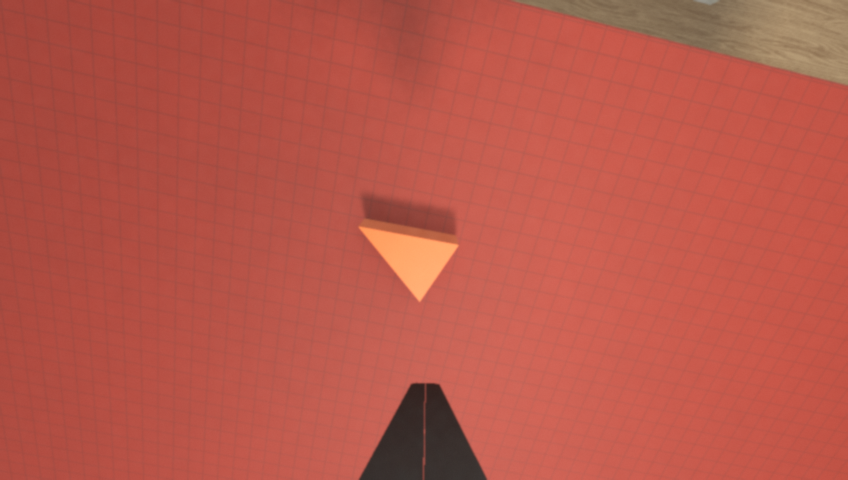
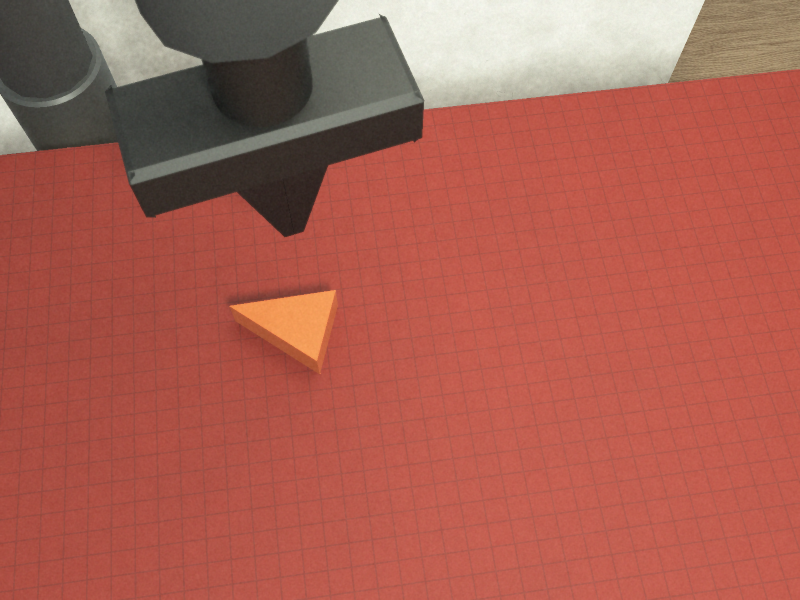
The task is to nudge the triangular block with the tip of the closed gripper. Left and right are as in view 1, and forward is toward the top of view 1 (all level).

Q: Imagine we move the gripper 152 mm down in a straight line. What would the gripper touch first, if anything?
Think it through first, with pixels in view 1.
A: Path of the gripper's tip: [425, 387] to [427, 260]
Height above the table: 158 mm to 6 mm
After 132 mm, a finger hits the triangular block at [422, 271].
Answer: The triangular block
